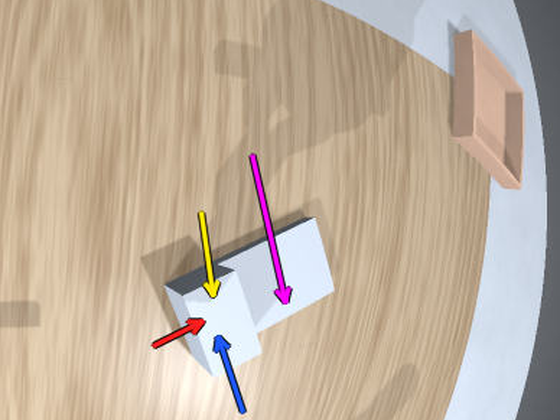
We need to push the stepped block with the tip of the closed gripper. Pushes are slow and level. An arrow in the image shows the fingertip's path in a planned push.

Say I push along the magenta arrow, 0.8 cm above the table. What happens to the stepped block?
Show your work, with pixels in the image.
The push goes from (252, 156) to (285, 301).
In the image, it goes mostly down.
The center of mass is at (242, 299). Projected to the push's height, it's at (238, 297).
The push's line passes right of the center of mass.
Pushing down, right of the center of mass, turns it clockwise.
Answer: It slides, and turns clockwise by about 50° (seen from above).
